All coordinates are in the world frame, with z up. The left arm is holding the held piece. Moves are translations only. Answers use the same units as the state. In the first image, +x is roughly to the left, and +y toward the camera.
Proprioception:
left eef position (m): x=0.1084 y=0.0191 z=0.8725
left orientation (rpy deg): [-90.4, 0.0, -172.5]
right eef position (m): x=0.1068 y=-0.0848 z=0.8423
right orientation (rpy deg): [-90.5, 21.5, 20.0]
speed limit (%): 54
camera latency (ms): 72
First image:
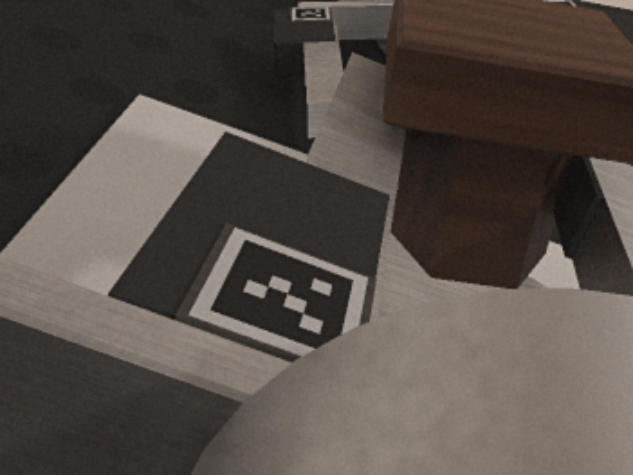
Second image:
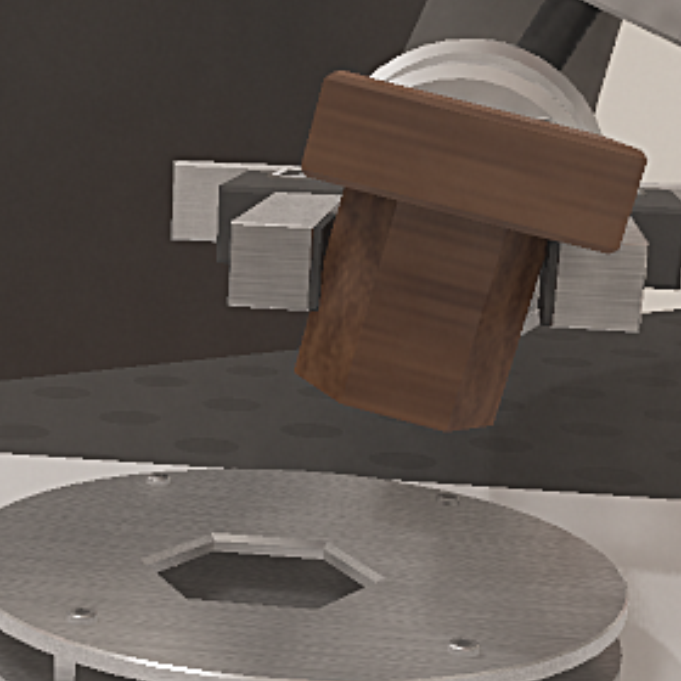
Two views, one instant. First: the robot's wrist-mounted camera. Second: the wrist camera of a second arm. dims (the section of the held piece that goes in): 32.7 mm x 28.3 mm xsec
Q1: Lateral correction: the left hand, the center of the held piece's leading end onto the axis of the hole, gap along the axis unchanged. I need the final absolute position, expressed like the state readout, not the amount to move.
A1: x=0.0902 y=0.0118 z=0.8725
